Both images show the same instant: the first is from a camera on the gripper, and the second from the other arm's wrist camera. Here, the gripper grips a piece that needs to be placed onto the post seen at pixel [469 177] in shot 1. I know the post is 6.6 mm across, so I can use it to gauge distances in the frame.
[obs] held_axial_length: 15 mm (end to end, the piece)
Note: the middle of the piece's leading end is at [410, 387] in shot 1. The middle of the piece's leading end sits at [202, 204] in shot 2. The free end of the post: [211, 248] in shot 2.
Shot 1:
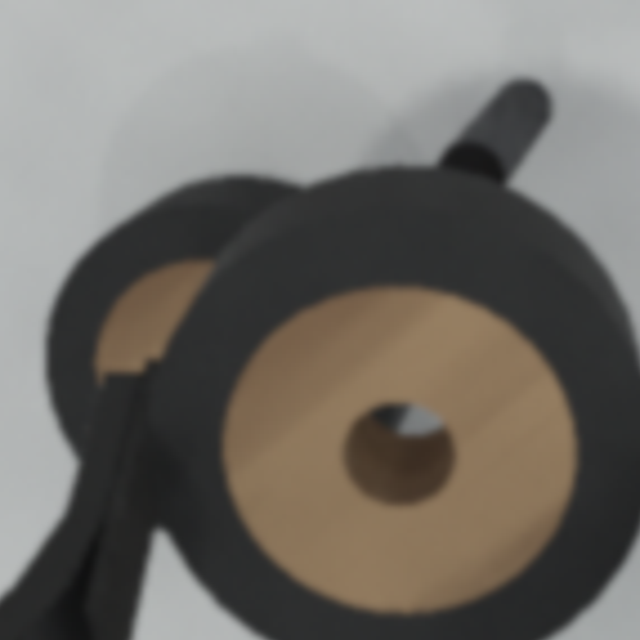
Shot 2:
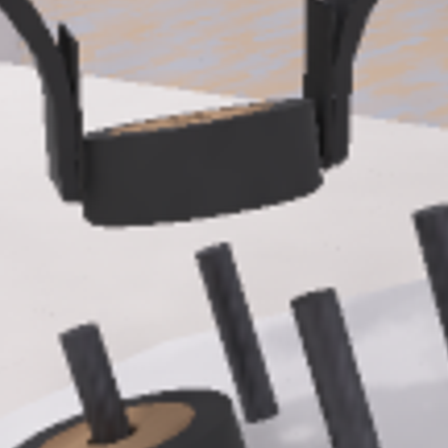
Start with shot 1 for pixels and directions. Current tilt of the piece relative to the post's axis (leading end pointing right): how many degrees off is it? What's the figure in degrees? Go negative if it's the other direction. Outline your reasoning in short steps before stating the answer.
Leading end at [410, 387]
10 mm back along its center line: [403, 431]
If it were straight, that would be at [384, 430]
The difference has a component of 18.1 px right
At about 12.04 px/mm, that's 18.1 / 12.04 = 1.5 mm
Its tail end leans asin(1.5 / 10) = 9° that way, so its leading end points left
Answer: -9
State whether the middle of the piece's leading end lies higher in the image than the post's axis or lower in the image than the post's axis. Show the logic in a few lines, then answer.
Leading end at [410, 387], post at [469, 177]
Gap along the axis ≈ 10.7 mm
Pushed straight on, it lands at [435, 346]
Its miss has a component of 171.3 px down in the image
Scale that way ≈ 10.44 px/mm
Offset = 171.3 / 10.44 = 16.4 mm
Answer: lower
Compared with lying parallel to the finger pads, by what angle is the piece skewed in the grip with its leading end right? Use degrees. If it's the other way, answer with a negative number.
2
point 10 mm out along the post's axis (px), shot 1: [448, 204]
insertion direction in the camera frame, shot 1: [0.19, -0.28, 0.94]
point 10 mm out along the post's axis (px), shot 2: [196, 196]
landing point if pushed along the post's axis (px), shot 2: [220, 264]
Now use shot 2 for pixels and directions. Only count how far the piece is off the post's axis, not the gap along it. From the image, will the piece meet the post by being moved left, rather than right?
Yes
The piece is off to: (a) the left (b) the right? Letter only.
b
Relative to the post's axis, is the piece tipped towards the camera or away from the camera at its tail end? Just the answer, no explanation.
away
